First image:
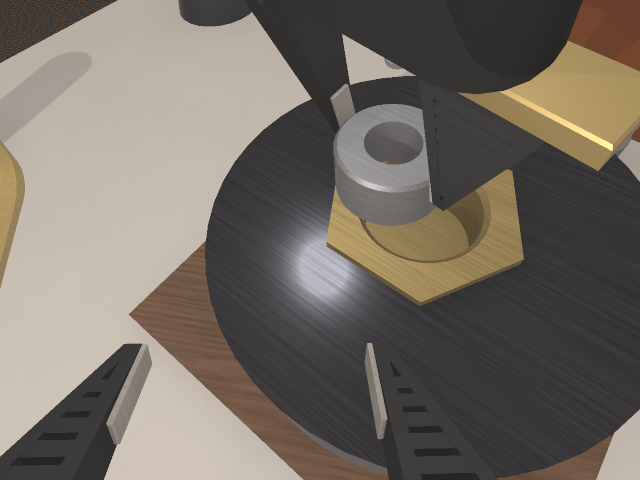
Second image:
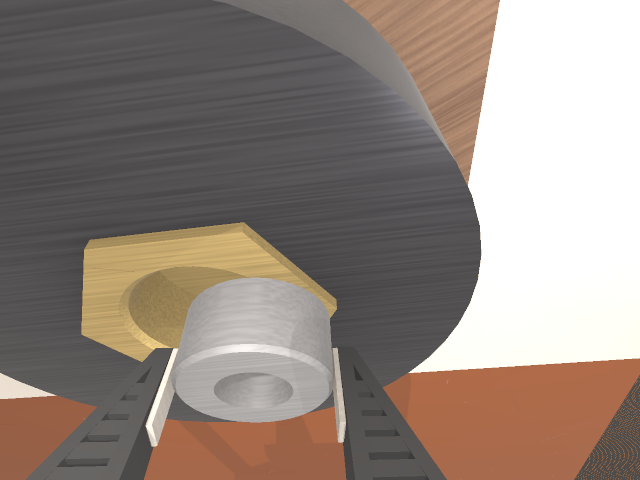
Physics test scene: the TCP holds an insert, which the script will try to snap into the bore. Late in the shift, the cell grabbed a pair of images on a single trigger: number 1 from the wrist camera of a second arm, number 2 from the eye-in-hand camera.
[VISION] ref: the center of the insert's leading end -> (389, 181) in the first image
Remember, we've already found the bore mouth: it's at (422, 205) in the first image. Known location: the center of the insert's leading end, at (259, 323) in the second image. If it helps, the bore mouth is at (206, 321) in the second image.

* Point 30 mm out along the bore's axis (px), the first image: (438, 139)
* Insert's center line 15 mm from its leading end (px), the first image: (392, 150)
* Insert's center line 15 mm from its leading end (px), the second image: (255, 377)
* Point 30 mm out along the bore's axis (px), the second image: (182, 441)
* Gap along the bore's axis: 1 mm
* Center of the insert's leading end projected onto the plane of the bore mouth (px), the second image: (260, 319)
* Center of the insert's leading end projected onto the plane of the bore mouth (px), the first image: (388, 183)
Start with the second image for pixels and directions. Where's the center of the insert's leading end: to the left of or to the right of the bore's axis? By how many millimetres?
Right, 14 mm
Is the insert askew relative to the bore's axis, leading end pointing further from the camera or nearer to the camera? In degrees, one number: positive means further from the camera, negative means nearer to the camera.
0
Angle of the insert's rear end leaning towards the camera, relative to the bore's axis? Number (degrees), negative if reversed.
0
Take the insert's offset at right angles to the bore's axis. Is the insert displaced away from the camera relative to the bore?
No
